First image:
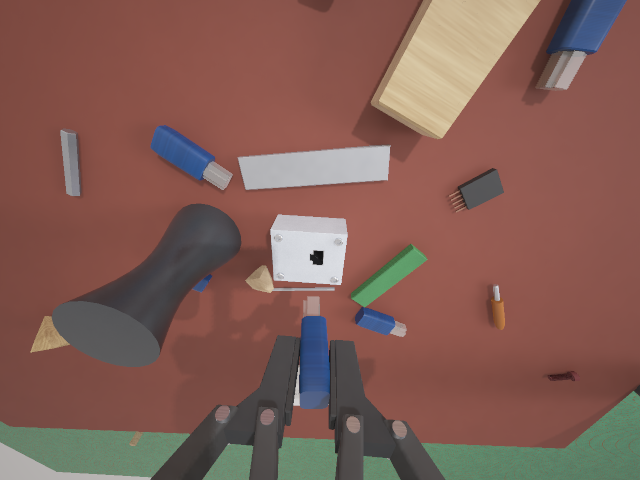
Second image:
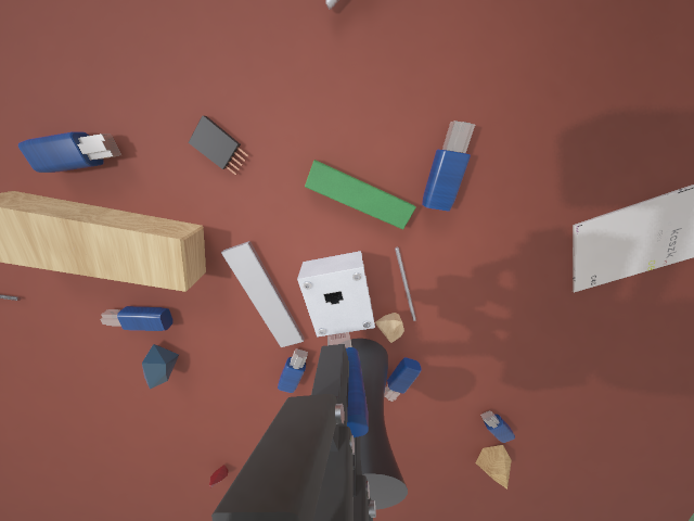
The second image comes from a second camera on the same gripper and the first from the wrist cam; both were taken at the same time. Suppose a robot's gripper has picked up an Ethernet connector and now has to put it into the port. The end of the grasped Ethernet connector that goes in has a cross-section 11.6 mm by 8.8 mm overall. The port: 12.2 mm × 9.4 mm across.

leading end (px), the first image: [313, 303]
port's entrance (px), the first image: [318, 257]
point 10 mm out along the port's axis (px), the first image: [317, 266]
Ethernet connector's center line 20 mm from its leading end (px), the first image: [313, 335]
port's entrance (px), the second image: [333, 297]
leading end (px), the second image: [339, 338]
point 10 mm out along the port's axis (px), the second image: [333, 306]
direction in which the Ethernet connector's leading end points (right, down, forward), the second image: [-0.05, -0.36, 0.93]
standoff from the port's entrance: 39.0 mm
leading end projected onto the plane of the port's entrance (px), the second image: [340, 296]
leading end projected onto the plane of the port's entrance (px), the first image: [316, 263]

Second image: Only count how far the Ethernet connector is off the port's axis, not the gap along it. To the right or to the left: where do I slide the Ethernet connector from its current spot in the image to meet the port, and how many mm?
To the left, 4.6 mm

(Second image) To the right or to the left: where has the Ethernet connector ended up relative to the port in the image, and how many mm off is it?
To the right, 4.6 mm
